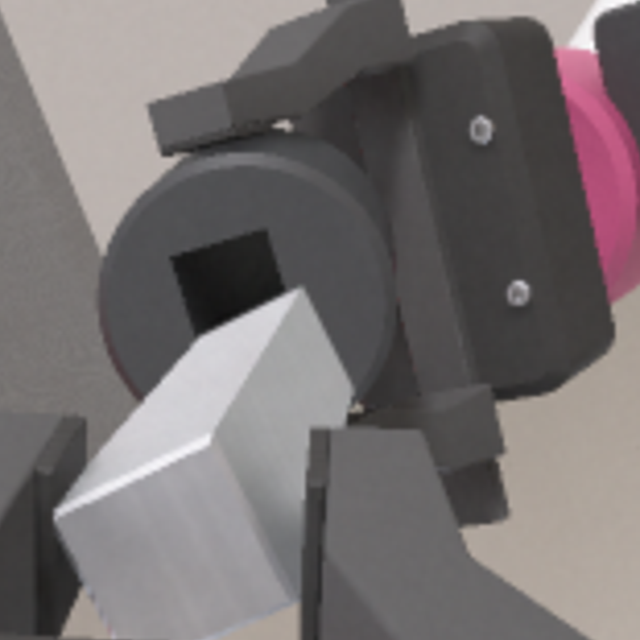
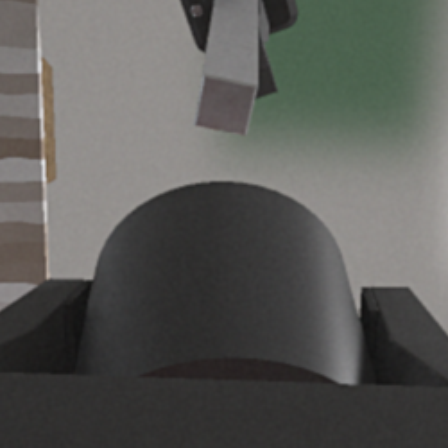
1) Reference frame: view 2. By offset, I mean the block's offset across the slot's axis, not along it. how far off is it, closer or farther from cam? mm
closer, 11.5 mm

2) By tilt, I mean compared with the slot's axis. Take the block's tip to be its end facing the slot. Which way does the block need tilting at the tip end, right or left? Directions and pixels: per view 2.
Right

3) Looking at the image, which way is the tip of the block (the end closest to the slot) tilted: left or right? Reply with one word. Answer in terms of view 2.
left

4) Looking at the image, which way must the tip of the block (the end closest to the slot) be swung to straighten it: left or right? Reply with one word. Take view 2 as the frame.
right
